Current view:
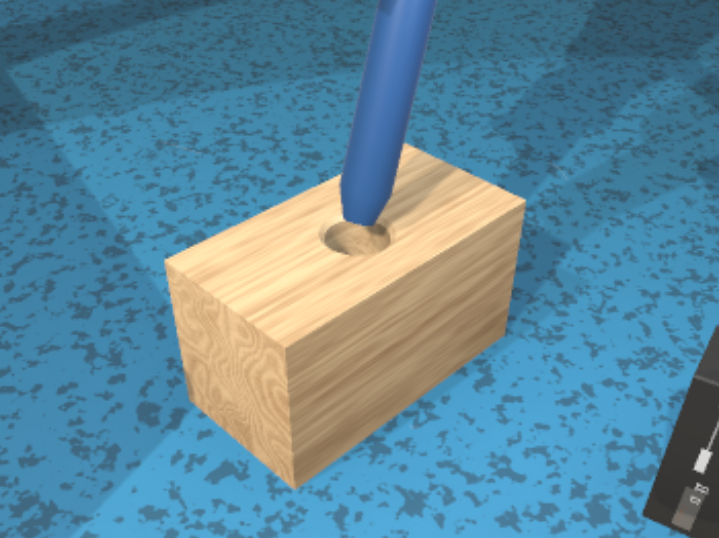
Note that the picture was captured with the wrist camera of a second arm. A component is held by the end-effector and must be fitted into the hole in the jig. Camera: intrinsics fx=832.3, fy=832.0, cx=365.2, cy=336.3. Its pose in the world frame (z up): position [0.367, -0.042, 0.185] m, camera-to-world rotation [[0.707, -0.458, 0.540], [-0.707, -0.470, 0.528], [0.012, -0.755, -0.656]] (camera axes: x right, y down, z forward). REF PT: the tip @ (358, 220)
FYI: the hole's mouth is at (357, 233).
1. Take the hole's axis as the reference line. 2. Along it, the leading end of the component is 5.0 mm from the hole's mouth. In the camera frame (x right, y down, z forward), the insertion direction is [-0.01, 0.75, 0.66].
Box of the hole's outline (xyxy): [324, 215, 390, 252]
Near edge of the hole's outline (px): (357, 252)
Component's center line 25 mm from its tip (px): (375, 143)
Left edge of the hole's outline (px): (324, 232)
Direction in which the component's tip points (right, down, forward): [-0.22, 0.91, 0.35]
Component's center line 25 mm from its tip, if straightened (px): (359, 150)
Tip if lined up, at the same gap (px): (357, 220)
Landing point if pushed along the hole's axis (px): (358, 233)
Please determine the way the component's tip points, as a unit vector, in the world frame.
[-0.38, -0.09, -0.92]
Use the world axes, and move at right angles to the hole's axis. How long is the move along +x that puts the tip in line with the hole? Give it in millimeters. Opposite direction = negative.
0.1
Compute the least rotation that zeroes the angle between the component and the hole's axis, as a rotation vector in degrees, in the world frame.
[5, -22, 0]
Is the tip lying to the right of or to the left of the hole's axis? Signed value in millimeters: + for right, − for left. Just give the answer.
0.3
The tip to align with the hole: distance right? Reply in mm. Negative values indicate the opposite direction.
-0.3
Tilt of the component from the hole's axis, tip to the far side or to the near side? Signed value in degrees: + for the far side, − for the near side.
-20
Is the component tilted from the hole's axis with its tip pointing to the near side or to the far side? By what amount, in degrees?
20 degrees to the near side
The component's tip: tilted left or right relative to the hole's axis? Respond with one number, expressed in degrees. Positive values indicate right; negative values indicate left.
-12
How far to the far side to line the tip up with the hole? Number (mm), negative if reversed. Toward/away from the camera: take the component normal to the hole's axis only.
0.4
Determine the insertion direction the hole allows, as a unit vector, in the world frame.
[0.00, 0.00, -1.00]
